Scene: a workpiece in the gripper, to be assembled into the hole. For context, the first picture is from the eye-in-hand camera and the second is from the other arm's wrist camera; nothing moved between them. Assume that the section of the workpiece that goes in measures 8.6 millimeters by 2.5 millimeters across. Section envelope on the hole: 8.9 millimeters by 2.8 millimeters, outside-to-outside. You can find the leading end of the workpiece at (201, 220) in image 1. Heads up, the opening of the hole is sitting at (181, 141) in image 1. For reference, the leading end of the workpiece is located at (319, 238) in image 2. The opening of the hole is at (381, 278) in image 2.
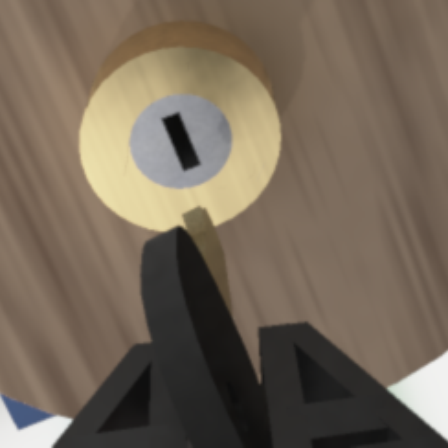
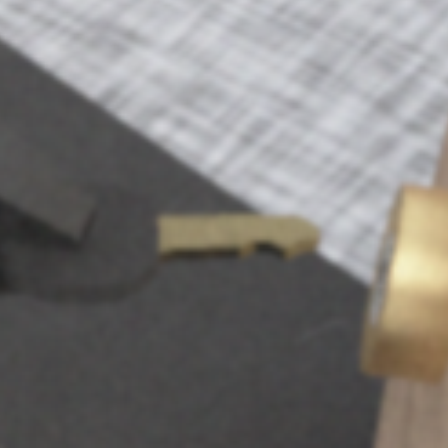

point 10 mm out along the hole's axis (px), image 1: (180, 177)
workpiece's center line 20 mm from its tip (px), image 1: (207, 288)
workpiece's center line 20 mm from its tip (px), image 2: (187, 240)
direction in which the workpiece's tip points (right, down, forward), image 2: [0.99, 0.00, -0.10]
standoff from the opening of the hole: 9.9 mm
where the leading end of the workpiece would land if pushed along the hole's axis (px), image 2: (384, 248)
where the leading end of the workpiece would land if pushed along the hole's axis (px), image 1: (200, 181)

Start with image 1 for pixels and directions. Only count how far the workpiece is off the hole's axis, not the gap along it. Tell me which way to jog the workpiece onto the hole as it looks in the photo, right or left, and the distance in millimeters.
Left, 2.8 millimeters

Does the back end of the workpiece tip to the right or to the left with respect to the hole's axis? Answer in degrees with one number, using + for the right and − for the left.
1

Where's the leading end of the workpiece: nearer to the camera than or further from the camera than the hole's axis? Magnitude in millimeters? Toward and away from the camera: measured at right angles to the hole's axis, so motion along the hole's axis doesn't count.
6.3 mm further

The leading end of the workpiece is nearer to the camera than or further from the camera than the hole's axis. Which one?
further

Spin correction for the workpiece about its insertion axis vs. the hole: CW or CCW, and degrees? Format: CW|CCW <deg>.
CW 4

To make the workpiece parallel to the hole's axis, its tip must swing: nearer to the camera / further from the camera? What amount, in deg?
11 degrees nearer

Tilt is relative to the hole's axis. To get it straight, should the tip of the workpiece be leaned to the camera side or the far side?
Lean it 11° to the camera side.

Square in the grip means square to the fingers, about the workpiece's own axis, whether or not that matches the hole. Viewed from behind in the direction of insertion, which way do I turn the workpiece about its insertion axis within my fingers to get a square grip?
Clockwise

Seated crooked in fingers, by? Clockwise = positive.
-20°

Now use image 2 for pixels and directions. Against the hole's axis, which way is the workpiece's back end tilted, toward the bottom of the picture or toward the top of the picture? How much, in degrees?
10 degrees down
